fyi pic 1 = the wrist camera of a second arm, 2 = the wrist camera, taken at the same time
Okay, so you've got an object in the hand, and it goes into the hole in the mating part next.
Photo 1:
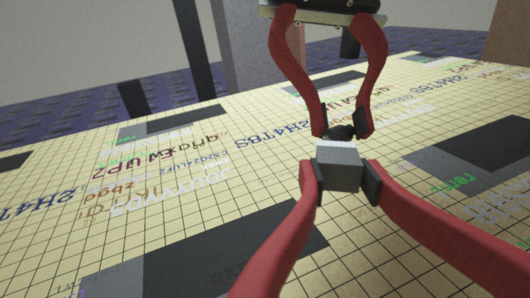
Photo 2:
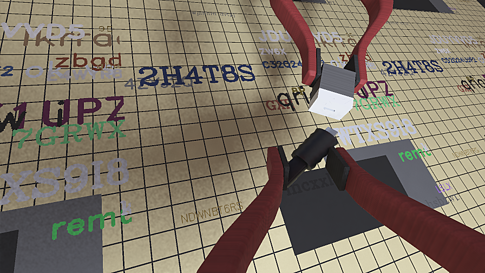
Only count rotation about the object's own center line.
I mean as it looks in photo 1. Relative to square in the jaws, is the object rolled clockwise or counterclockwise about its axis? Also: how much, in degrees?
25° clockwise
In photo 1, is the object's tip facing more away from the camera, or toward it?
Toward
